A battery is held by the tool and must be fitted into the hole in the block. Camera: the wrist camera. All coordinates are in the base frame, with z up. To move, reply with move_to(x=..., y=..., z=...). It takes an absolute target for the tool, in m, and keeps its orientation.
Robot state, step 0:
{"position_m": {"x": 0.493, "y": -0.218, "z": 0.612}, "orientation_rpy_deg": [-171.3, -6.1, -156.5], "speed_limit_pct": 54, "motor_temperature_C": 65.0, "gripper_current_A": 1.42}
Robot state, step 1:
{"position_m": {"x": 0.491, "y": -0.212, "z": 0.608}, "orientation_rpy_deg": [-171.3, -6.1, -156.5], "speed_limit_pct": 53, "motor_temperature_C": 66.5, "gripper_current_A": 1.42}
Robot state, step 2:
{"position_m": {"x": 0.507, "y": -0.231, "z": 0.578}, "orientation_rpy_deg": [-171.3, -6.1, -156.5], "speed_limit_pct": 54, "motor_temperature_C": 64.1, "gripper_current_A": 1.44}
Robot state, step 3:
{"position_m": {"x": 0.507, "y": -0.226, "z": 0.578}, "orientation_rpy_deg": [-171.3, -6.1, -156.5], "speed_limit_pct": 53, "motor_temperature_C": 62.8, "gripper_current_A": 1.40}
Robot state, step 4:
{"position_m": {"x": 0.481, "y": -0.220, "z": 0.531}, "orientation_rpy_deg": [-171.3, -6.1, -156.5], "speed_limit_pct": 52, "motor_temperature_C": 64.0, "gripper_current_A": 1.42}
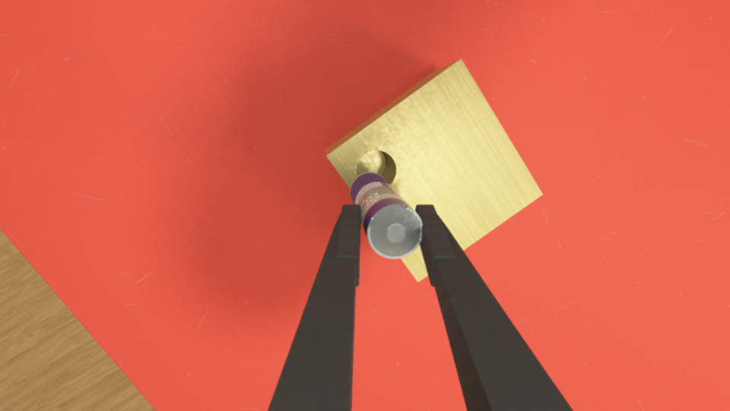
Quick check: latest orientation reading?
[-171.3, -6.1, -156.5]
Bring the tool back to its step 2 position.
move_to(x=0.507, y=-0.231, z=0.578)
